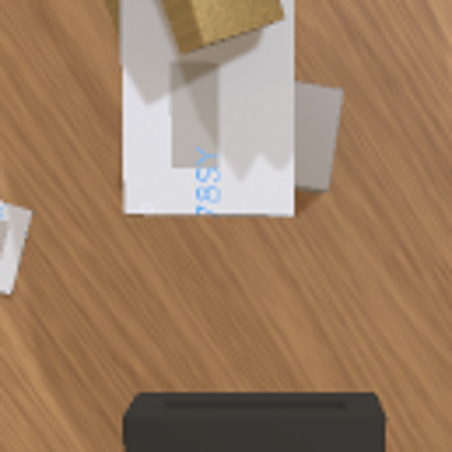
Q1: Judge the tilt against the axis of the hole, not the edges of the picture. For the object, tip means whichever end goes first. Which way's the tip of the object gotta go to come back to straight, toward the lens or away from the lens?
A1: Away

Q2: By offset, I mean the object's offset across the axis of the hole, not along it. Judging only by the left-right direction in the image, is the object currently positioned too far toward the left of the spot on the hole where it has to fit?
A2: Yes

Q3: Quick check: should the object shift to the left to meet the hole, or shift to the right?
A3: It should shift to the right.

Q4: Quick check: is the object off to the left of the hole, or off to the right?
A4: It's off to the left.
